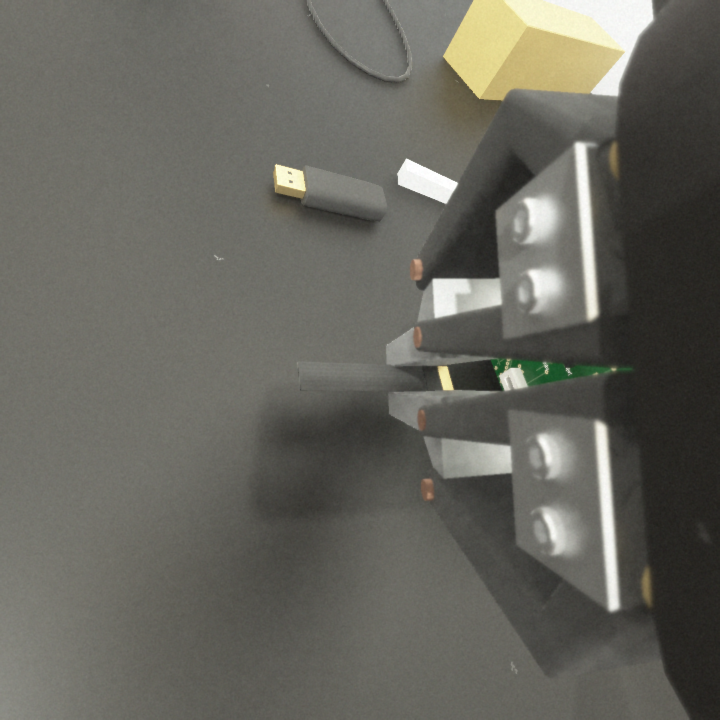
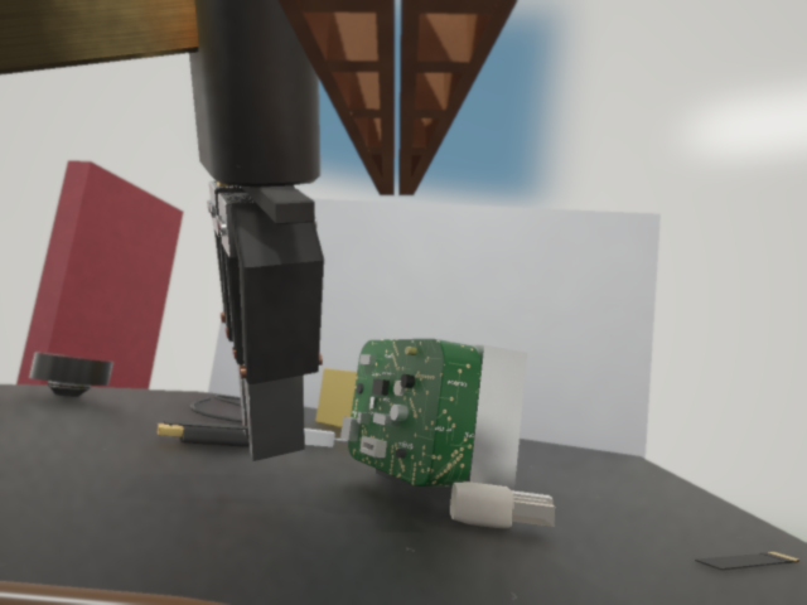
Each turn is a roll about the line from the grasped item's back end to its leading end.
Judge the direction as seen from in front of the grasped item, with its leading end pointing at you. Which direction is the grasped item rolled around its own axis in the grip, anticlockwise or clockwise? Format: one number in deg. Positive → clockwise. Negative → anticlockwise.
23.0
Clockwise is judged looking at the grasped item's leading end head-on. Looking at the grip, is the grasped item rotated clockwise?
Yes
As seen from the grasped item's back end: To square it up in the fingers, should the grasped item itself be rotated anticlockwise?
No
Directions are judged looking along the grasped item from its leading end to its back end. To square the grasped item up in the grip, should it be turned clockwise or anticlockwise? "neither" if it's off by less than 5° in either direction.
Anticlockwise
